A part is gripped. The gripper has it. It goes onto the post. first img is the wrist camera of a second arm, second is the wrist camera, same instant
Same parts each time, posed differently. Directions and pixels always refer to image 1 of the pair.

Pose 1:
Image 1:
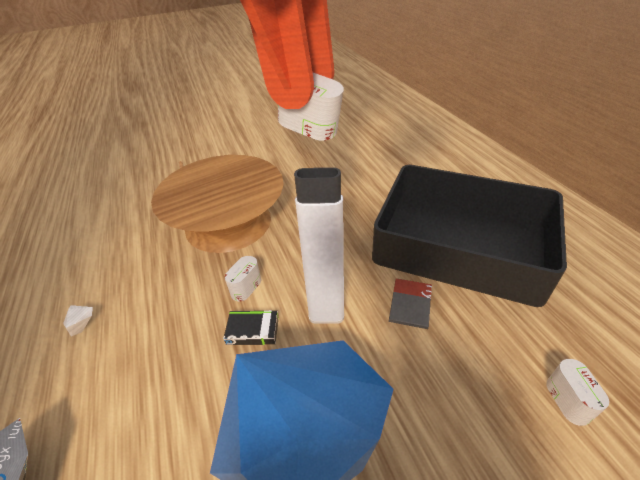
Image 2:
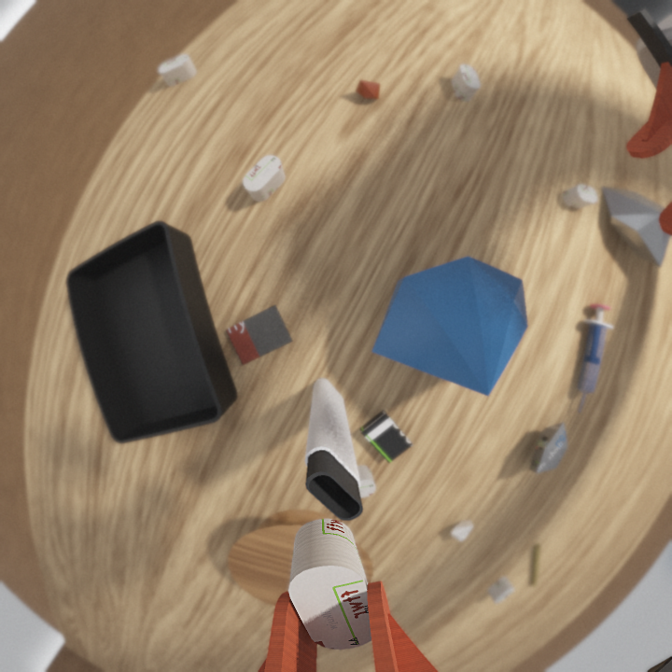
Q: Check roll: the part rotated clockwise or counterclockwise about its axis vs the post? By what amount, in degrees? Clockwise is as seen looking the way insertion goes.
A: clockwise, 25°

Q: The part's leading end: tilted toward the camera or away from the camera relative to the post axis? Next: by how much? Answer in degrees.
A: away, 9°

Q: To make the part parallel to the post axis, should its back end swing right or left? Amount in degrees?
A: left, 8°

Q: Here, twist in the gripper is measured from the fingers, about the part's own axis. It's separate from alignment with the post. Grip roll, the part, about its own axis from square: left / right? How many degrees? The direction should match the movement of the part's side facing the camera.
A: right, 1°
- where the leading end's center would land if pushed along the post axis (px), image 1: [310, 167]
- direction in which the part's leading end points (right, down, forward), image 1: [-0.10, 0.61, 0.78]

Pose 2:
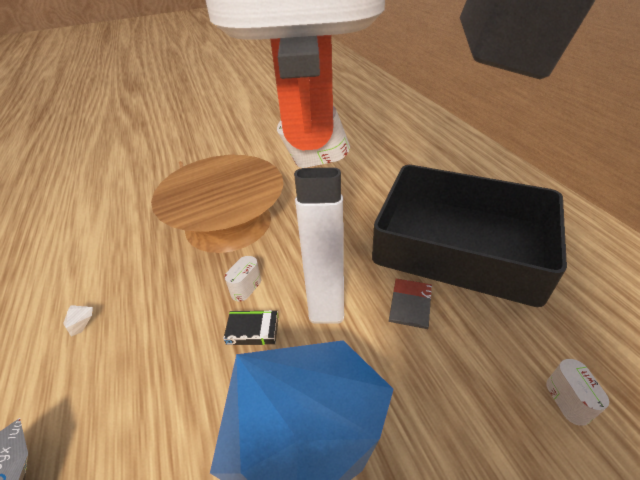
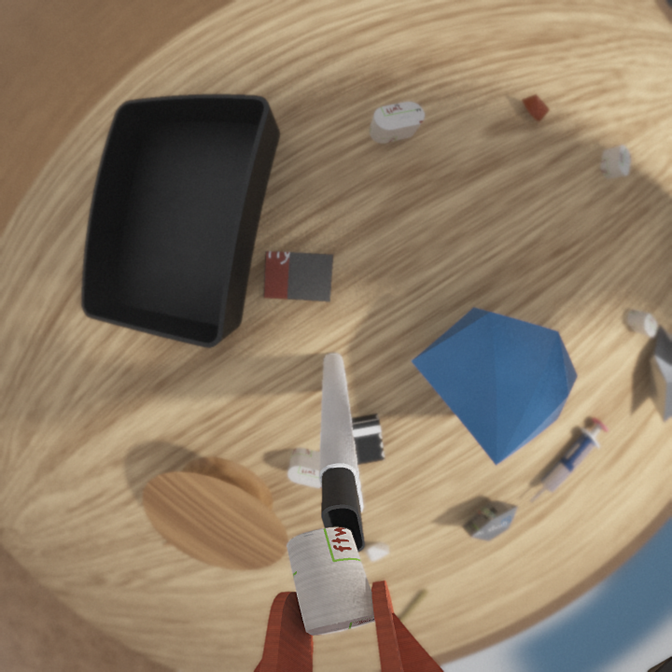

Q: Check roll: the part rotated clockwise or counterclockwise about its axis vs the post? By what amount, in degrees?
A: clockwise, 6°

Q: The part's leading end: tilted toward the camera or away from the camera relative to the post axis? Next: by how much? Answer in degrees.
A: away, 10°

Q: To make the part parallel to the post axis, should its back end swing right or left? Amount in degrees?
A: right, 18°

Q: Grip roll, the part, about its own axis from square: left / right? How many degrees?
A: left, 12°
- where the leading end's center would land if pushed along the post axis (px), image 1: [322, 166]
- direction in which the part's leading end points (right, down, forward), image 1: [0.35, 0.56, 0.76]

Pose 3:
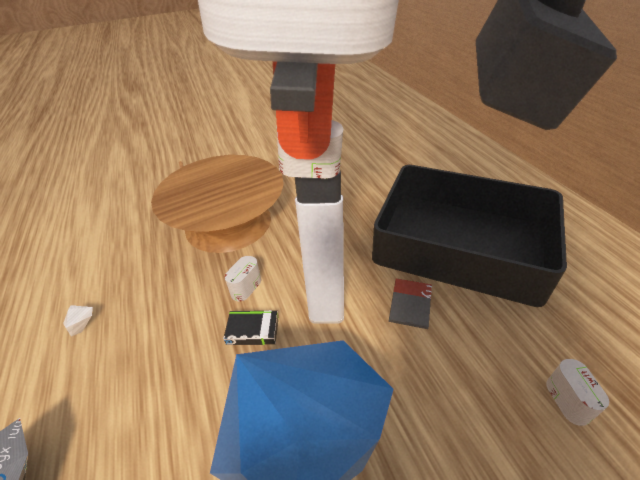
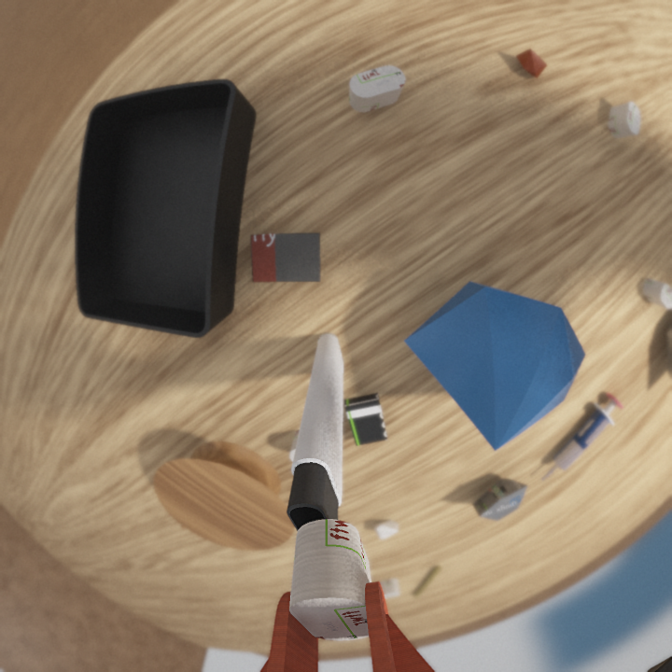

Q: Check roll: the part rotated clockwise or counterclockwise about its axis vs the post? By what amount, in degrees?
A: 0°

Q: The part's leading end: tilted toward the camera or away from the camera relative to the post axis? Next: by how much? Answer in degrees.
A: away, 4°

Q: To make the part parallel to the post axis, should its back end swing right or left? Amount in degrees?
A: left, 4°

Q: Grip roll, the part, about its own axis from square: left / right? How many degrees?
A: 0°
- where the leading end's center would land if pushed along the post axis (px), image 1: [310, 179]
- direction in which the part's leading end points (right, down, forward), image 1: [-0.03, 0.68, 0.73]

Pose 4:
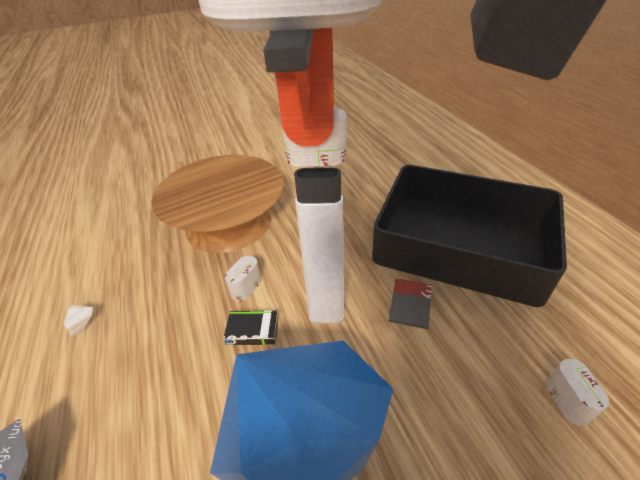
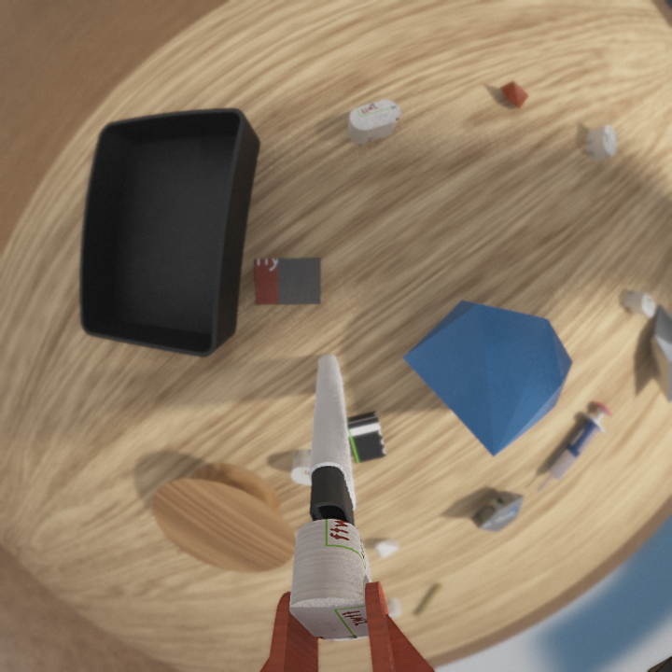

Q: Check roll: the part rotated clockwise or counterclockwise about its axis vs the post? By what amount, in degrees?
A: 0°

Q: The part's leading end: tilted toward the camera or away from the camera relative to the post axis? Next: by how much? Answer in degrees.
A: 0°

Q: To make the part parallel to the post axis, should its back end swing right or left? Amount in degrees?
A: 0°

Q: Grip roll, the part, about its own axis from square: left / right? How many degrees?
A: 0°
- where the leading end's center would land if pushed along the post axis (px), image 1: [317, 172]
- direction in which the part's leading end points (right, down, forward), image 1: [0.05, 0.73, 0.68]

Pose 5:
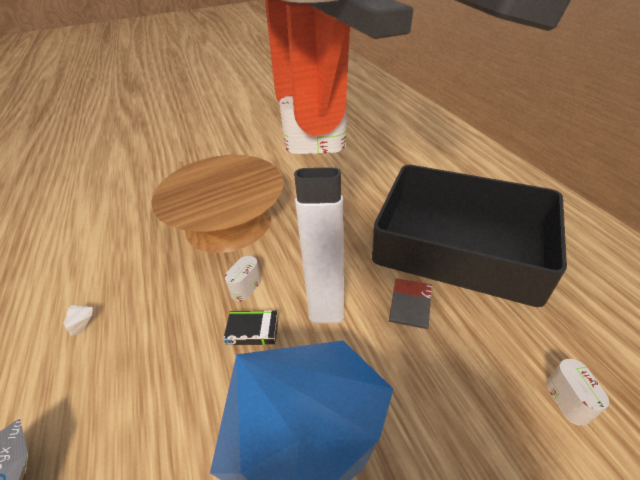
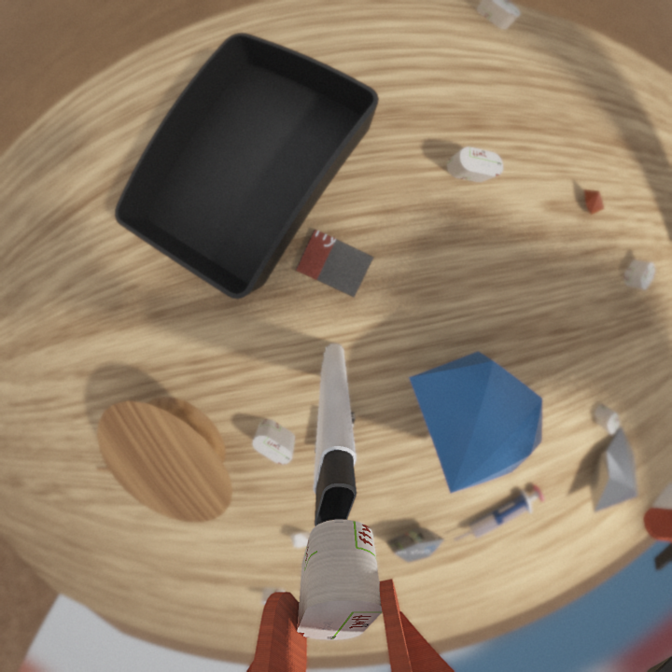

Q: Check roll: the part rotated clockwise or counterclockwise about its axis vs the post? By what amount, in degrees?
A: 0°

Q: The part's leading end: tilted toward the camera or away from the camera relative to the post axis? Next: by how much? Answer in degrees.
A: 0°

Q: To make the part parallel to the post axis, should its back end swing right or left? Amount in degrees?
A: 0°

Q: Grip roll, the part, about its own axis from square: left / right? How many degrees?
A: left, 25°
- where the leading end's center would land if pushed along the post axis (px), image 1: [317, 172]
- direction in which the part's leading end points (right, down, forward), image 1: [0.05, 0.73, 0.68]
